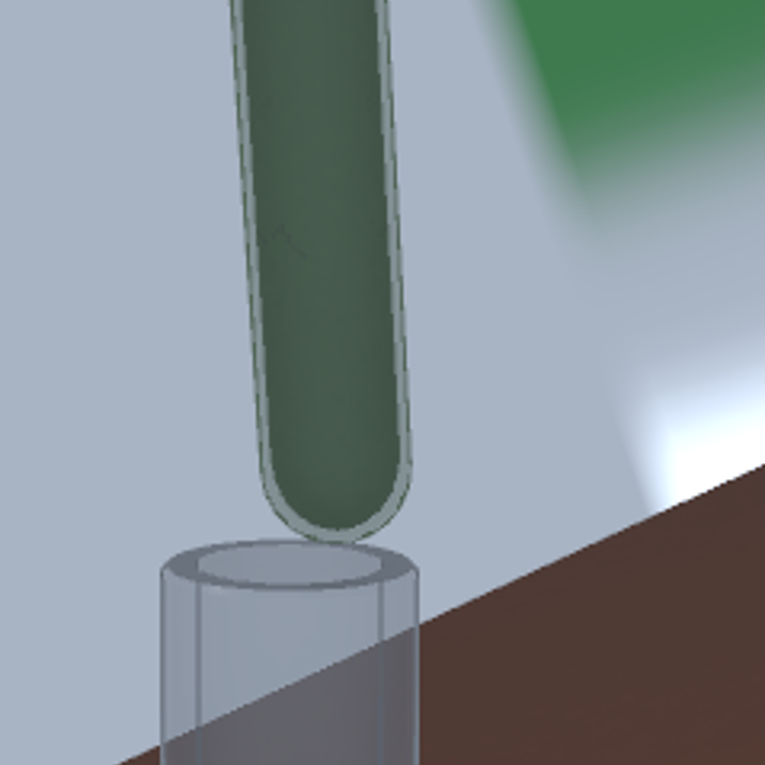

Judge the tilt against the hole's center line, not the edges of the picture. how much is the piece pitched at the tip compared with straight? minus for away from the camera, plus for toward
-4°

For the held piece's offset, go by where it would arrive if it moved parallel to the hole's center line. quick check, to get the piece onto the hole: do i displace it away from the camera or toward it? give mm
away from the camera, 6.5 mm

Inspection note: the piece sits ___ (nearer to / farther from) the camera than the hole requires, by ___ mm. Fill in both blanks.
Nearer to, 6.5 mm

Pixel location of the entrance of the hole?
[289, 563]

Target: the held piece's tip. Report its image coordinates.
[340, 540]

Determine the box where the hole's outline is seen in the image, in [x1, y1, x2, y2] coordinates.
[196, 544, 382, 583]

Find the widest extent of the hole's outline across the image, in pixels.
186 px

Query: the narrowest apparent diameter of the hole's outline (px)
39 px

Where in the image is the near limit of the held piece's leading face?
[340, 549]

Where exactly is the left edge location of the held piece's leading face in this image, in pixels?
[305, 542]

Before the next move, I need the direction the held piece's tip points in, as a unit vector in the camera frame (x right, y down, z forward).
[0.06, 0.99, 0.15]

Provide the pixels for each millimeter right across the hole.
16.3

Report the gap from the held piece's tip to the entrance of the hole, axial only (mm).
2.7 mm

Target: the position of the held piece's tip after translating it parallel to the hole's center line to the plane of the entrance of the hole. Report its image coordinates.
[340, 586]

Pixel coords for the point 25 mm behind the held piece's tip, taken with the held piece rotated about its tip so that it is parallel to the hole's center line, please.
[341, 106]

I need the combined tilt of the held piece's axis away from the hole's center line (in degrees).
5 degrees
